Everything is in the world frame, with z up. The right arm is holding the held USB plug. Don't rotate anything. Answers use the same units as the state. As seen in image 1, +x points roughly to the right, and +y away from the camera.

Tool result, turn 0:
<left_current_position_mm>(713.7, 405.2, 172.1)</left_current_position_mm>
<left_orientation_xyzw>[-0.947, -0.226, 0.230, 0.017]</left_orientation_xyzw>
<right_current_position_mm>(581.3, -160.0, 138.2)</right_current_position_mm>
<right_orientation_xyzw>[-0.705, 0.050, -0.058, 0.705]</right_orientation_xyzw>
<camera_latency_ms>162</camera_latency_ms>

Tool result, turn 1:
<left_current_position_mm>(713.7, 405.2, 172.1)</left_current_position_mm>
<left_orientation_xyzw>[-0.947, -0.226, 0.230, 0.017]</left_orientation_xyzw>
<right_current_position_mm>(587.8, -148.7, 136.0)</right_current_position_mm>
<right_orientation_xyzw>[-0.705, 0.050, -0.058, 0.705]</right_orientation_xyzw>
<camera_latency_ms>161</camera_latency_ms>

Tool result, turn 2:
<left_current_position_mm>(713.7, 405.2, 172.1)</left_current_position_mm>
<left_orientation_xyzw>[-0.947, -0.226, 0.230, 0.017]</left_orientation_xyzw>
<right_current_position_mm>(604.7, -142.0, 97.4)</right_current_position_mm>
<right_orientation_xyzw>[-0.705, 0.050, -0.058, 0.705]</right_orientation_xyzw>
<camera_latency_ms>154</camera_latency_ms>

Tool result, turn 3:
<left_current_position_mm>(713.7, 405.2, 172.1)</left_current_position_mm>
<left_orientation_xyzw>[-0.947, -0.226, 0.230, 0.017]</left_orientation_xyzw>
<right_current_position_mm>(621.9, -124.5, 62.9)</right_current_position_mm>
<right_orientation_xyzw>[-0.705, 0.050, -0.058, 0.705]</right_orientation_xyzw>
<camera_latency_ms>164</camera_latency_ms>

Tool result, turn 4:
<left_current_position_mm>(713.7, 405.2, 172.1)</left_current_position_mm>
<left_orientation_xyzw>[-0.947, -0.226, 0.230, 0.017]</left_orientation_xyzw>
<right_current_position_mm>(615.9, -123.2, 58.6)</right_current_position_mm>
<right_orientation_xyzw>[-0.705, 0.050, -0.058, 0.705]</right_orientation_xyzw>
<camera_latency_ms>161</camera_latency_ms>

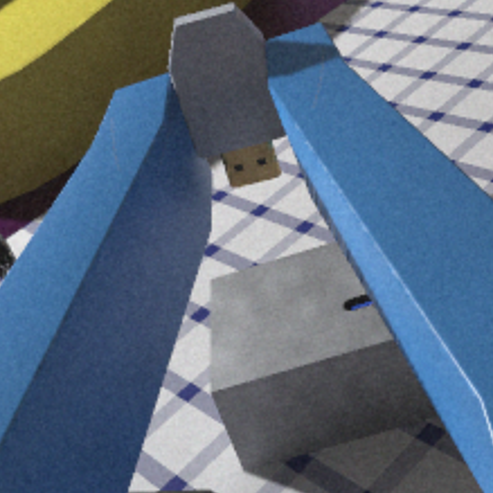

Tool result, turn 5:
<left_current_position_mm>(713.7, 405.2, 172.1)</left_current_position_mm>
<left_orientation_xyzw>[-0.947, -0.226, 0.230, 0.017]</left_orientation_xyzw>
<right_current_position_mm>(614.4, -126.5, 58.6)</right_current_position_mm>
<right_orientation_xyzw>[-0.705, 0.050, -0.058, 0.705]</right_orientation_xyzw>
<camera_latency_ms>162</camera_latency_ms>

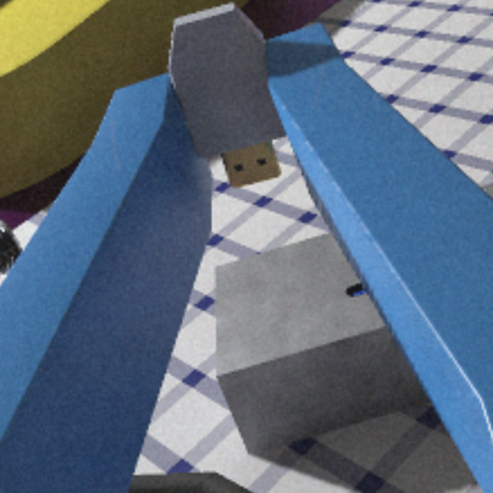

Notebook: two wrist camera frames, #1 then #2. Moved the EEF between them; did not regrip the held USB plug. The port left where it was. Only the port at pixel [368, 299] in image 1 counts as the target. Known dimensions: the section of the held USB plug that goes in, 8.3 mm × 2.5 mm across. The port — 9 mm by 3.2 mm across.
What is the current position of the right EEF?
(614.4, -126.5, 58.6)
